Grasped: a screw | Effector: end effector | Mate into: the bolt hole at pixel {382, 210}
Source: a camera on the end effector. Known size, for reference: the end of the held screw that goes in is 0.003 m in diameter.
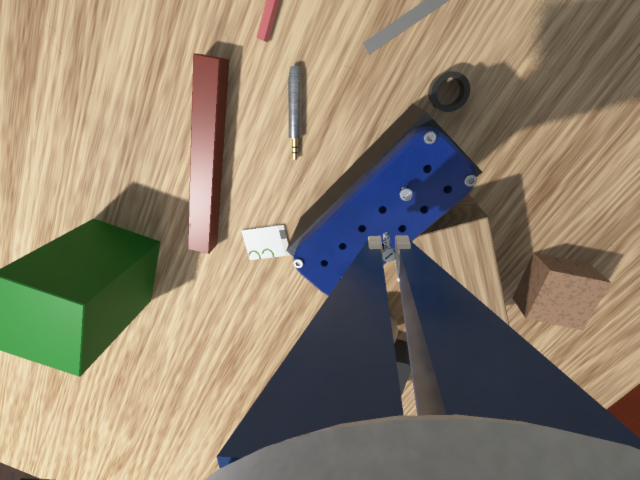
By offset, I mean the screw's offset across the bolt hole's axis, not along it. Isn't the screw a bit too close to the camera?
No
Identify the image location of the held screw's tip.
(386, 235)
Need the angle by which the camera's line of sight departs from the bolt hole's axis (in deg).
20
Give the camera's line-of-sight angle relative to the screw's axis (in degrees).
23
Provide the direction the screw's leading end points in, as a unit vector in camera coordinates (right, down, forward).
[0.11, -0.41, 0.90]
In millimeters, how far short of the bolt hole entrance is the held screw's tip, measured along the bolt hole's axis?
17.7 mm
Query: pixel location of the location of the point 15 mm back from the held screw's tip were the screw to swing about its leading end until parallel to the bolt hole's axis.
(388, 249)
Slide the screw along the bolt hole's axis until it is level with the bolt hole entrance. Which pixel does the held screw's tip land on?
(384, 221)
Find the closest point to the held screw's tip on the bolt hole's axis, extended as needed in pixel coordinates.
(384, 223)
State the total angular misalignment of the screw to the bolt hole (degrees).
0
